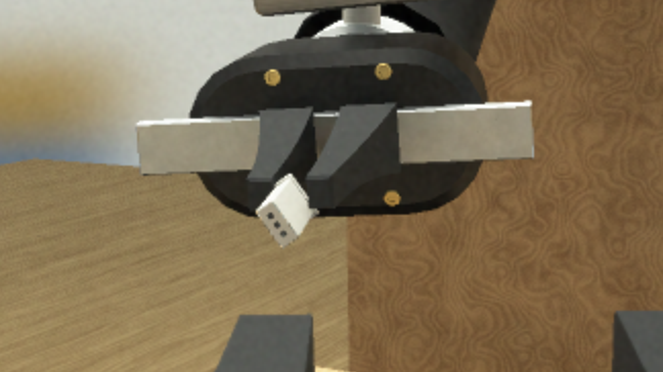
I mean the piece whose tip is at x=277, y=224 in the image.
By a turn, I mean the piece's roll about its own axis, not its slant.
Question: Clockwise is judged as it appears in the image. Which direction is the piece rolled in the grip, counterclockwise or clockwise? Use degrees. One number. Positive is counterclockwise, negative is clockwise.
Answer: +32
